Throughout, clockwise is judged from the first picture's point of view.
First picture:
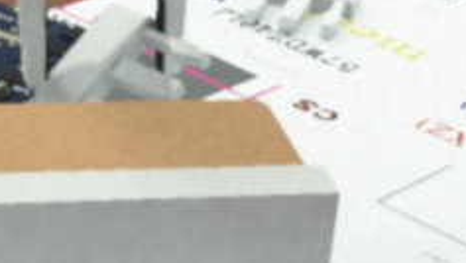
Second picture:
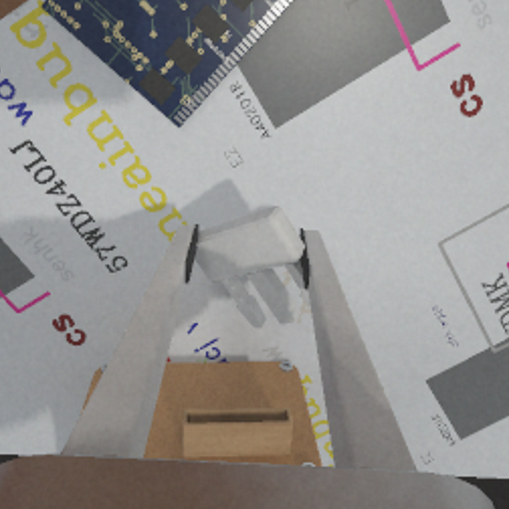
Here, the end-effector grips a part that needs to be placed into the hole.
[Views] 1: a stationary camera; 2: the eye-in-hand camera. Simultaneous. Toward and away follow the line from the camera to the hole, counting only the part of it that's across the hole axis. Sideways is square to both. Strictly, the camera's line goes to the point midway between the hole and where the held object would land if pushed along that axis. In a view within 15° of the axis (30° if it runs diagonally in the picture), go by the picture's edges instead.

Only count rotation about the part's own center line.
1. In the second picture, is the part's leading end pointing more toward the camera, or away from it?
away
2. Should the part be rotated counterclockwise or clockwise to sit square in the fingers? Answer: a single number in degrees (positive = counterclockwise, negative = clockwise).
-28.6
